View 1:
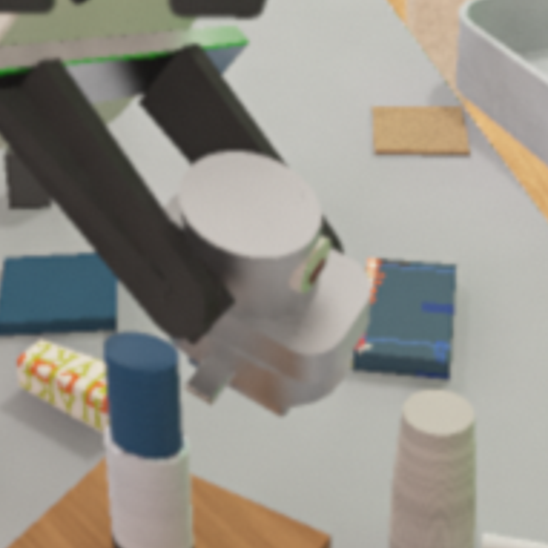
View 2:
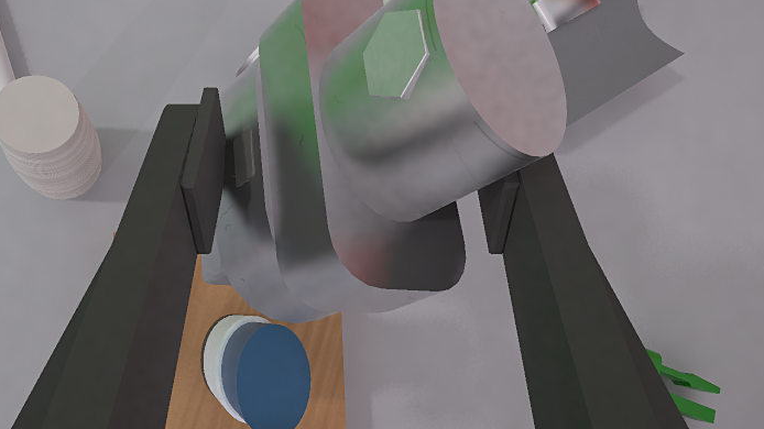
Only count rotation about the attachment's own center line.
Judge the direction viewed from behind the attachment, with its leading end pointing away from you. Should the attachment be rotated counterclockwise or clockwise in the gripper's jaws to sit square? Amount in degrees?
clockwise, 9°

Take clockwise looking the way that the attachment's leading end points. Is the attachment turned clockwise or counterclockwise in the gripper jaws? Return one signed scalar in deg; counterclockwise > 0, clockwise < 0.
9

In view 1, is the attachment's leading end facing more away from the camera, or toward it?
away

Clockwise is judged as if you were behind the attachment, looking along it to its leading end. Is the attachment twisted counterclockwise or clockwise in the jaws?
counterclockwise

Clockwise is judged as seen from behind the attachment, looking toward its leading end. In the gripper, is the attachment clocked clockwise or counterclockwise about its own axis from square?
counterclockwise
